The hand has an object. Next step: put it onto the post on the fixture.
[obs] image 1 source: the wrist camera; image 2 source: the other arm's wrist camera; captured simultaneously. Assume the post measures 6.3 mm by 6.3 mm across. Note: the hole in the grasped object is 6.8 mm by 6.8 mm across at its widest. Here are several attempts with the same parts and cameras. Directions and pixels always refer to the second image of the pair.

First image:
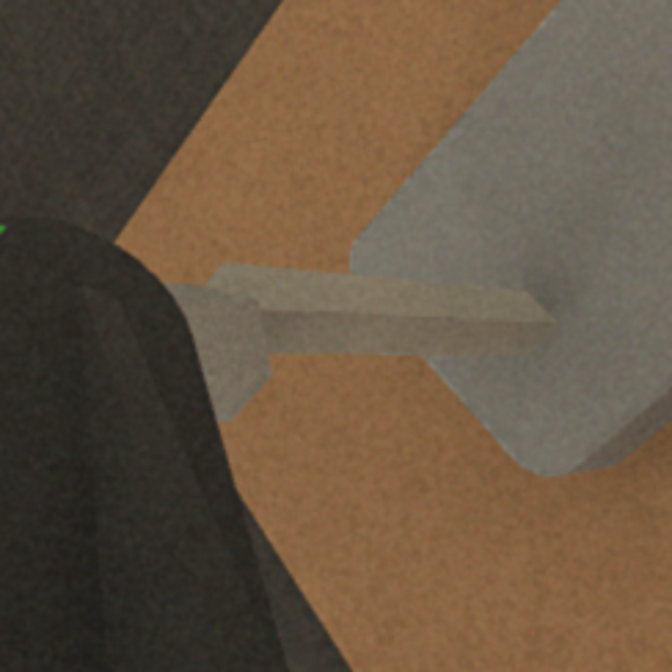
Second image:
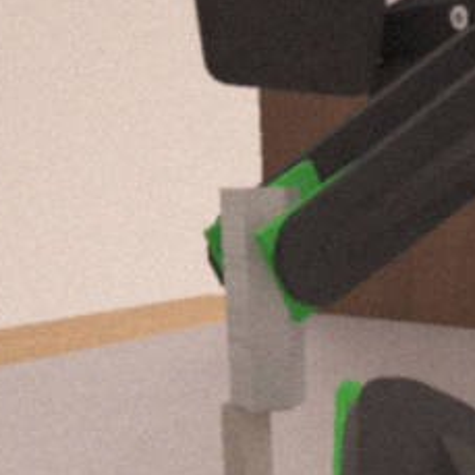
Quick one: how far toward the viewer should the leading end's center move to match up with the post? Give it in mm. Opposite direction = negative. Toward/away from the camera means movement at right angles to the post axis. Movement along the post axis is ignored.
-0.9
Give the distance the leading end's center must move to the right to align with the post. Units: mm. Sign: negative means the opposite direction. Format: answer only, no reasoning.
-4.0
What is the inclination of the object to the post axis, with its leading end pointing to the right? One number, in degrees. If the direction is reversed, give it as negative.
0
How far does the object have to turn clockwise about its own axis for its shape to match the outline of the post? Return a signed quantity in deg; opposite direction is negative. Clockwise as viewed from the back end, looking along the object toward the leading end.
0

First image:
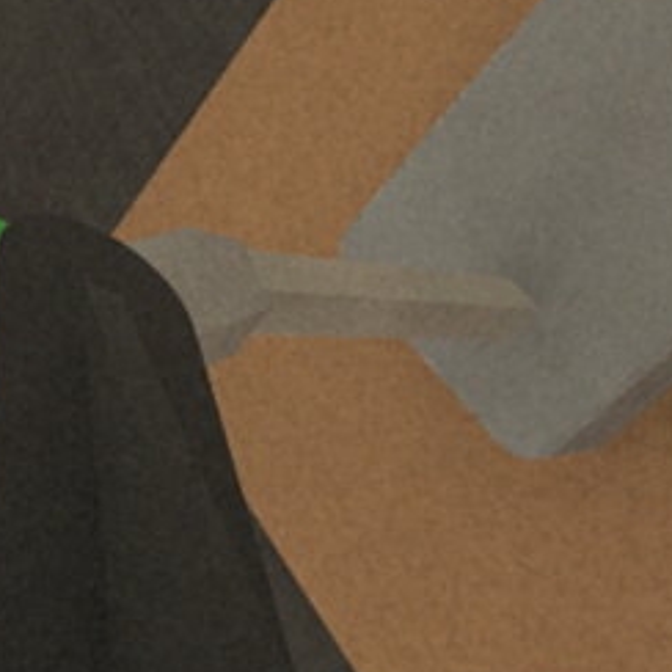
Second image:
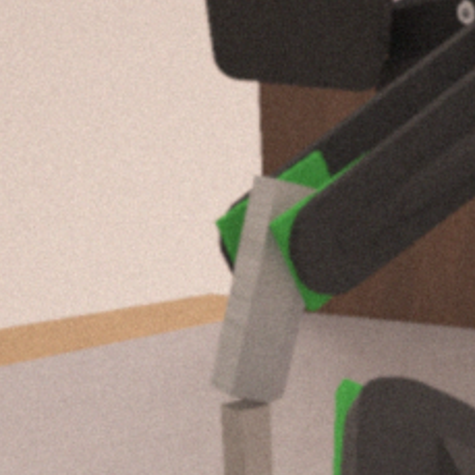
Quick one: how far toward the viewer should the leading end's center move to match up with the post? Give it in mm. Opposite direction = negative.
1.6
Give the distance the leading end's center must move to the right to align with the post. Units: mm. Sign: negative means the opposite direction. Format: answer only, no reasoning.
-0.4
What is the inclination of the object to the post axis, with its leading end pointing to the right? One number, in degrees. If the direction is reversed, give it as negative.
-15
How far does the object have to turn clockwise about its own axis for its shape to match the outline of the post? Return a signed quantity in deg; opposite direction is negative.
0

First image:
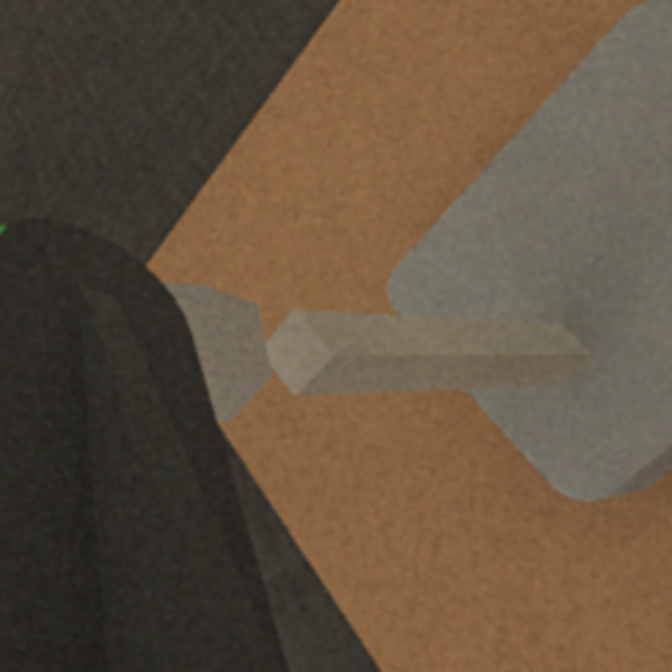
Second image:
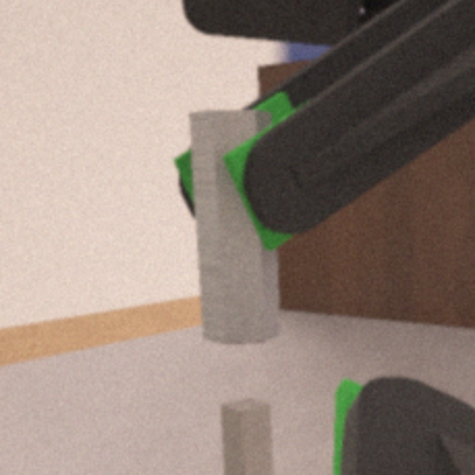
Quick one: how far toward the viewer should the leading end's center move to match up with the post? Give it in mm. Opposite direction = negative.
0.0
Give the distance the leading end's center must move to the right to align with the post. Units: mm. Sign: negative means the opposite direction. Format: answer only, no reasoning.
0.0
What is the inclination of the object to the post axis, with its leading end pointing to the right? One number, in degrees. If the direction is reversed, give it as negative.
0
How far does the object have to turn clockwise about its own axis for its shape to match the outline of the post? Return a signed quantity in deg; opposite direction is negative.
0

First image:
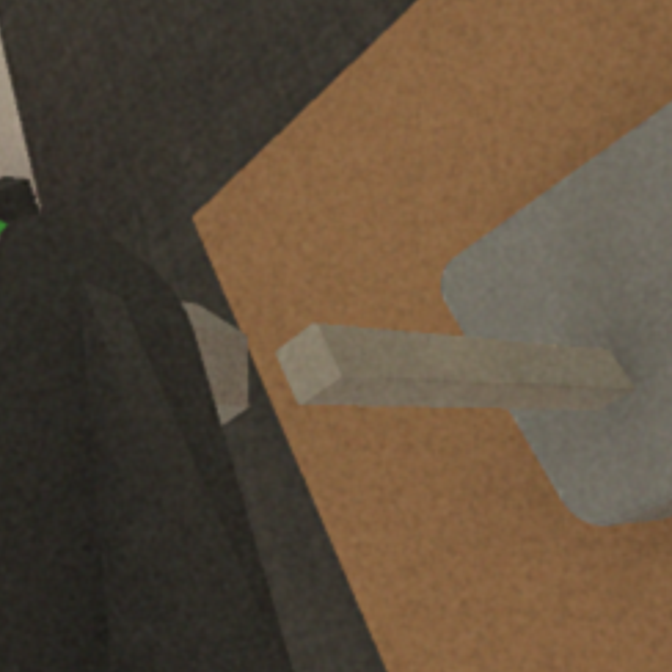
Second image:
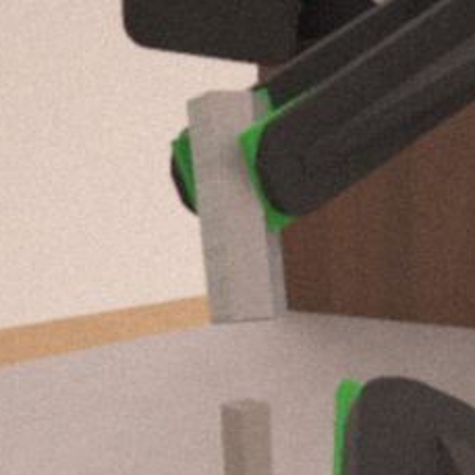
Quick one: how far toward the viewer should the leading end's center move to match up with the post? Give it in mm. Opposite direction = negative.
-0.8
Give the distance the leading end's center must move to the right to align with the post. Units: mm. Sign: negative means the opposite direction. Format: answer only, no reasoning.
-1.4
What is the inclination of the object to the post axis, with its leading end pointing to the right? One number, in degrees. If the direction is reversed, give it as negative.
3
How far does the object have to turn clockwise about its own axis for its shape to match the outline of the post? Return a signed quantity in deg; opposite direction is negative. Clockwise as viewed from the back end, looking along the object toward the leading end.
3

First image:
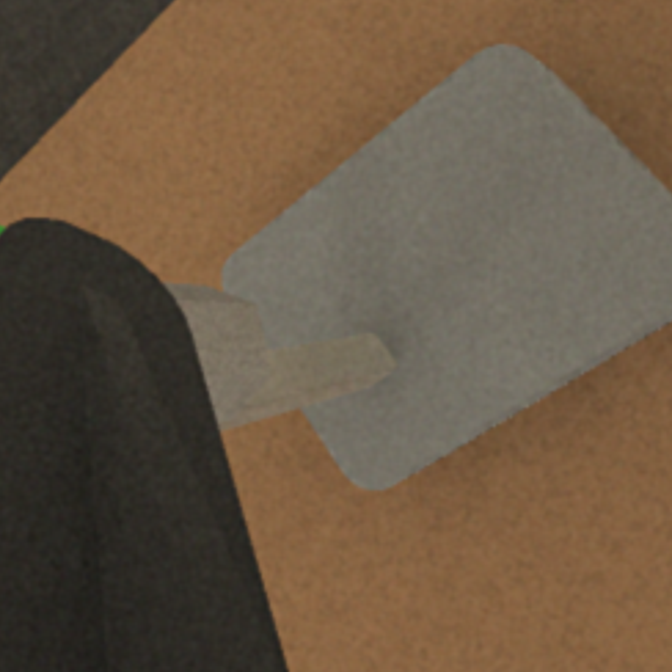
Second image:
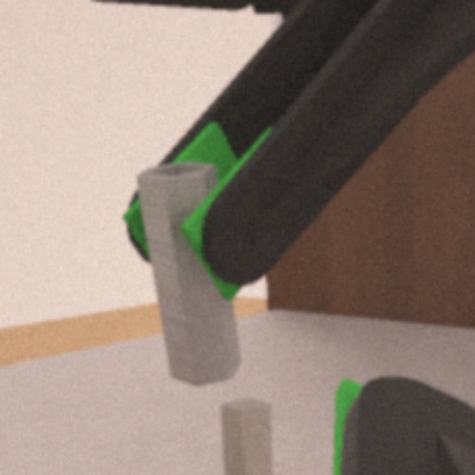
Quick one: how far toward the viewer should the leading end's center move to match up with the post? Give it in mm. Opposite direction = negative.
9.7
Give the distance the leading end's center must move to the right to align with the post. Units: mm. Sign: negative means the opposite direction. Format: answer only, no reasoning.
6.3
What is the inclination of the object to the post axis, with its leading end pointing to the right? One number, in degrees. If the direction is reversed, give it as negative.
4
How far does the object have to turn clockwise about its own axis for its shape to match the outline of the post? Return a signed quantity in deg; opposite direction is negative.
9
